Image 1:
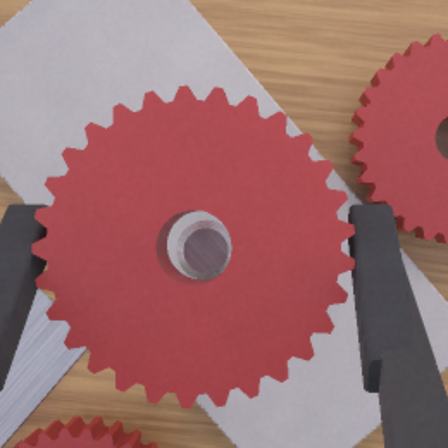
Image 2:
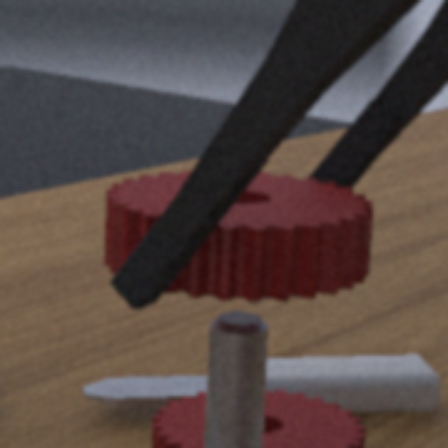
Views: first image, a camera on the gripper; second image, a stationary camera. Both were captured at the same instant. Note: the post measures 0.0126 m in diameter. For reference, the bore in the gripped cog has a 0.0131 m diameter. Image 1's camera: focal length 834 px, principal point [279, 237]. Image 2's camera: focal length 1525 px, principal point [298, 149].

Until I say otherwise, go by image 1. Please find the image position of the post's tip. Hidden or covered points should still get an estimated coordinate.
[206, 250]
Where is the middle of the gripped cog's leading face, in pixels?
[201, 245]
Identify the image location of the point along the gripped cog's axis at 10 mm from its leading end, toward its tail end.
[196, 246]
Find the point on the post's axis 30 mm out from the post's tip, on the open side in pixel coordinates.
[190, 257]
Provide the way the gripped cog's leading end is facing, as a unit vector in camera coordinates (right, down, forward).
[0.00, -0.02, 1.00]
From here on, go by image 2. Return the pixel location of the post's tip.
[239, 317]
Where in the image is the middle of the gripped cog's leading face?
[236, 264]
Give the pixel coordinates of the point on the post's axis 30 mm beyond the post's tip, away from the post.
[247, 179]
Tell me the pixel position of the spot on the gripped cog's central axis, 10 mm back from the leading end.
[239, 218]
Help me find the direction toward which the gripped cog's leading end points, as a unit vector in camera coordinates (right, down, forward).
[-0.06, 0.98, 0.18]
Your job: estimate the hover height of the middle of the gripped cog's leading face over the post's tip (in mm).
11
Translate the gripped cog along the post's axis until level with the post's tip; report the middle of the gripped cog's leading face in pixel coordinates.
[234, 316]
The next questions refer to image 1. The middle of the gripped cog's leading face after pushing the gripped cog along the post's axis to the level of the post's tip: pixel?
[206, 243]
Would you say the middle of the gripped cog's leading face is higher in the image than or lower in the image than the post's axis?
Higher
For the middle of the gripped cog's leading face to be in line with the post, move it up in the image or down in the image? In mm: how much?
1 mm down
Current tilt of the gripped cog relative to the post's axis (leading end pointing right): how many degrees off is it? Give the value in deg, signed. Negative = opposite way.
0
